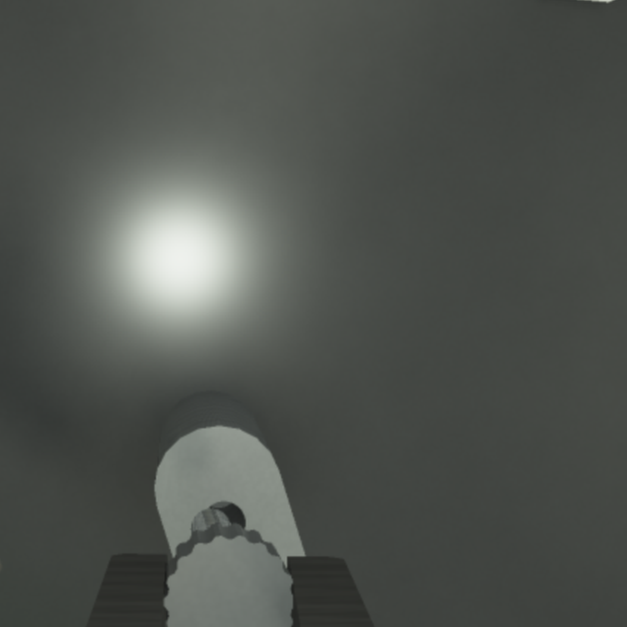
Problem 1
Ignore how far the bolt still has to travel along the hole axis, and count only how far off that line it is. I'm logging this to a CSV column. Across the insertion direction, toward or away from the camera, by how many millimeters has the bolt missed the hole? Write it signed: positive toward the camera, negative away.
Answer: 1.2
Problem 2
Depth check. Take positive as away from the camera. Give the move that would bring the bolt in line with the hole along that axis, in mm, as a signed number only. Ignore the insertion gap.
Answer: +1.2
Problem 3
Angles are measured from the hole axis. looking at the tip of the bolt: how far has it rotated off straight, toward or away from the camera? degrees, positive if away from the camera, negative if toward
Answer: +4°
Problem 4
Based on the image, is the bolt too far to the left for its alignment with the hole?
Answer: Yes
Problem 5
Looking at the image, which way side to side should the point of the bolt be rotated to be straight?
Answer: Right
